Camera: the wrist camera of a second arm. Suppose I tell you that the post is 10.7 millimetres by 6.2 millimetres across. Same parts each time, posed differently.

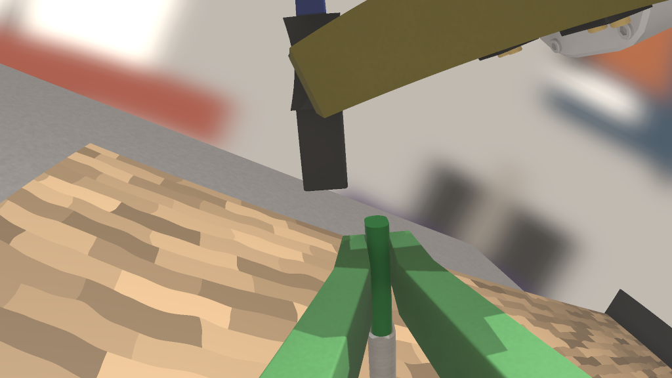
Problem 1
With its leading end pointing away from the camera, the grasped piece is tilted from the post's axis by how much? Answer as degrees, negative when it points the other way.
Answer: 5.1

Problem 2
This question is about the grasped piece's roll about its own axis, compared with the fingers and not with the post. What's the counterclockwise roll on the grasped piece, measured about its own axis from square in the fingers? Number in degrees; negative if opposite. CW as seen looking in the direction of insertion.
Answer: 0.0

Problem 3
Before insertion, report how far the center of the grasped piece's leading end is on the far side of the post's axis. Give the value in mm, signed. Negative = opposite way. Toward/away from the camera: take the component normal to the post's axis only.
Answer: -0.5

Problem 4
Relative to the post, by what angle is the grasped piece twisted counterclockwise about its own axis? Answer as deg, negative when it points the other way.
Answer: 1.3

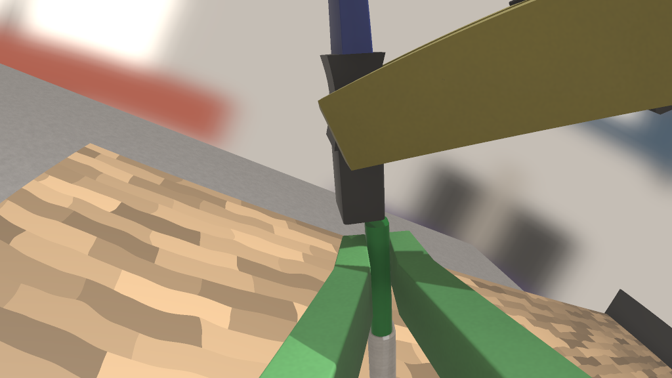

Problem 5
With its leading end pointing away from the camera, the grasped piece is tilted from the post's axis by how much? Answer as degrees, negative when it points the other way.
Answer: 9.8

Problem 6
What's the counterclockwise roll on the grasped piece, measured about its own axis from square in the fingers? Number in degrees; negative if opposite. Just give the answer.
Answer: 19.3

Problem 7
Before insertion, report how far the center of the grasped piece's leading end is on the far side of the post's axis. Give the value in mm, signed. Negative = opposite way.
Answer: 1.0

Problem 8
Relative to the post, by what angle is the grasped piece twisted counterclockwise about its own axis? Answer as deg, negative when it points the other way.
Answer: 7.9

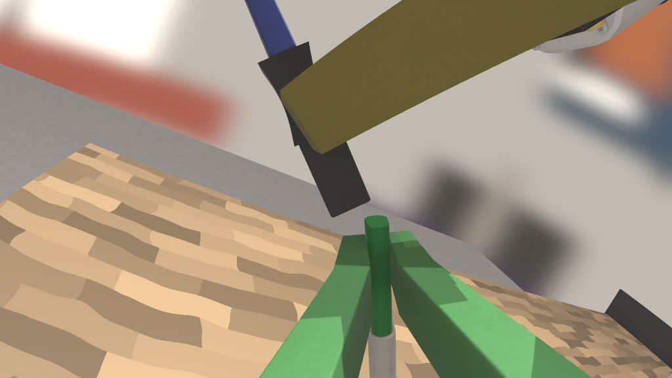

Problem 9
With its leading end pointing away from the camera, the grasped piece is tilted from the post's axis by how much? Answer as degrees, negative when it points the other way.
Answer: 2.0

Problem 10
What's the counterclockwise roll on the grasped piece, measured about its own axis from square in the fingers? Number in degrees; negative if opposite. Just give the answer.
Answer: 5.2

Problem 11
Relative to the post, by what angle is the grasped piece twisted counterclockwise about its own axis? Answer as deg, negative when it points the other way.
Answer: 8.8

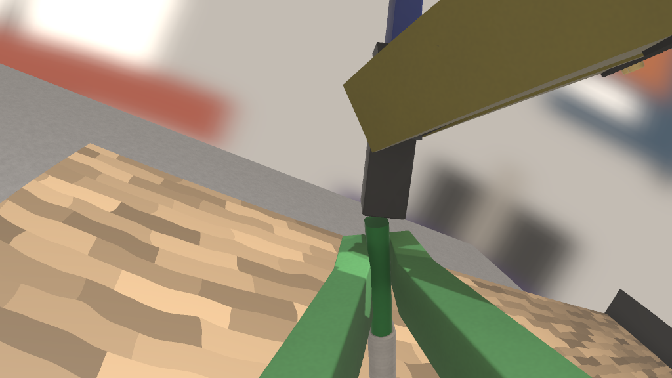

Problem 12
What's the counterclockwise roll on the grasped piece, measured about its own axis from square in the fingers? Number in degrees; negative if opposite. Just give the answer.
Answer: 30.4

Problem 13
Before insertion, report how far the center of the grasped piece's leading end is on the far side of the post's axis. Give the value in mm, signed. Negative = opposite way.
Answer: -1.4

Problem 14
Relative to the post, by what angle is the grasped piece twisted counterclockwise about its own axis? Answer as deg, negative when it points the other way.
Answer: -1.0

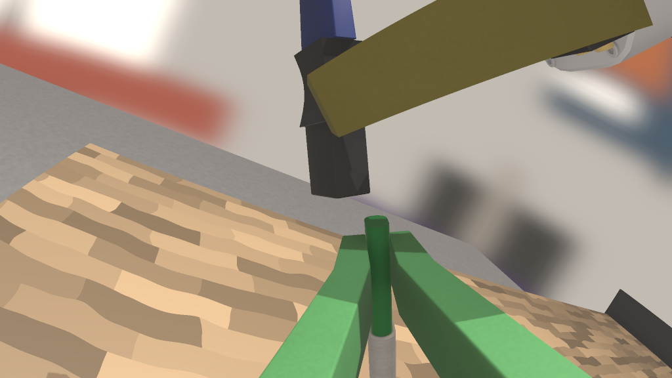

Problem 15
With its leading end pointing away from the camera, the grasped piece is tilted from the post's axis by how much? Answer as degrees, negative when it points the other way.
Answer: -6.0

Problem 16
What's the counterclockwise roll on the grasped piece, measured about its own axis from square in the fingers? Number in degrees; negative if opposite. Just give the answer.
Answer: 31.2

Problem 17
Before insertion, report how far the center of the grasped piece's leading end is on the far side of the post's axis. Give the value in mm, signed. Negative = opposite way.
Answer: 4.5

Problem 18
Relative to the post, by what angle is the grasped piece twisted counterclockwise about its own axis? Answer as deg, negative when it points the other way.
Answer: 31.2

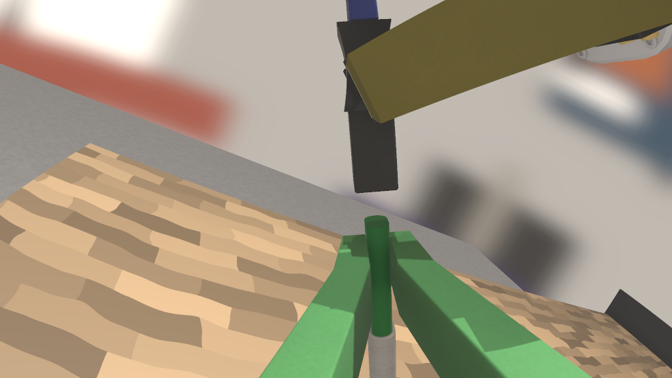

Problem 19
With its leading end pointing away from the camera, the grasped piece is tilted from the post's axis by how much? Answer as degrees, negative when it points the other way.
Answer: 0.0

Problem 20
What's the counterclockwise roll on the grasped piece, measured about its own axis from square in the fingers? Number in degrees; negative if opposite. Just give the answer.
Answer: 0.0

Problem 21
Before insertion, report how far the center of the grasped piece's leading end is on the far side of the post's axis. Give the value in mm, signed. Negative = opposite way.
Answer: 0.0

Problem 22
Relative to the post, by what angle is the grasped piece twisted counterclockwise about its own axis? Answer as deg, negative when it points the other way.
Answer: 0.0
